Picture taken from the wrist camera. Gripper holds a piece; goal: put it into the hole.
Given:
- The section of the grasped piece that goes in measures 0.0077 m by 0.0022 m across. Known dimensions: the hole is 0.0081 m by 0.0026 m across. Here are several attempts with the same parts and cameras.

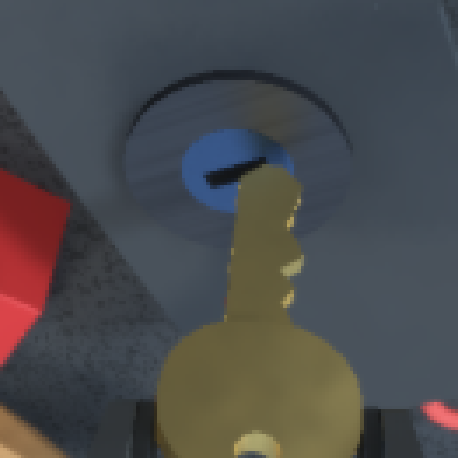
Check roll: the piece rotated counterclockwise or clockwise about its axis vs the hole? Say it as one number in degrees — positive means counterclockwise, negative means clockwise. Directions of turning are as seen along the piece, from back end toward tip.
-29.9
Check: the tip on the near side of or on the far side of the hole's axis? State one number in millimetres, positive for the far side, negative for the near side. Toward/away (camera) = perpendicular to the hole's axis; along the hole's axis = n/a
-2
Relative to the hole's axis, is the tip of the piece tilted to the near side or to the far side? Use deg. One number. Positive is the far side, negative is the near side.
2.2
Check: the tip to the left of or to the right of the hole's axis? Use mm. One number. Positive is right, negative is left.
4
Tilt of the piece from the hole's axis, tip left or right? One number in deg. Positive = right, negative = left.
1.1
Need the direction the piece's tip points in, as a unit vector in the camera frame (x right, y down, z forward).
[0.05, -0.65, 0.76]

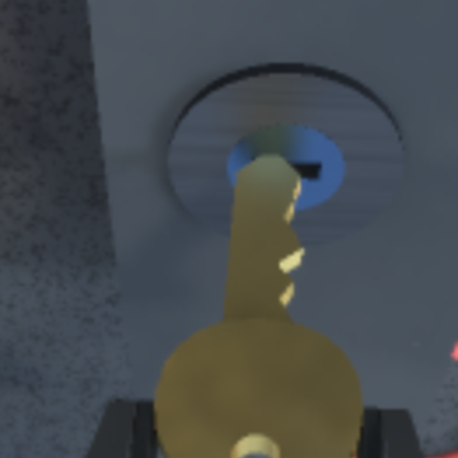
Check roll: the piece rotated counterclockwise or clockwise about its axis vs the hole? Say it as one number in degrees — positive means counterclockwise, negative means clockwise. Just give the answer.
1.2
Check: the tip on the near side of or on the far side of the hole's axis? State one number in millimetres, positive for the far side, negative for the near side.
-1
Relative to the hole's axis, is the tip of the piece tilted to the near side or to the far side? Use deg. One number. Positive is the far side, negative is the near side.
0.0
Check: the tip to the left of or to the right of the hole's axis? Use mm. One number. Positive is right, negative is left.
-2
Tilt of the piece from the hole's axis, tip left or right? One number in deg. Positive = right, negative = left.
0.9
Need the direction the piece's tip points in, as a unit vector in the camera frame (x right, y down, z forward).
[0.04, -0.69, 0.72]
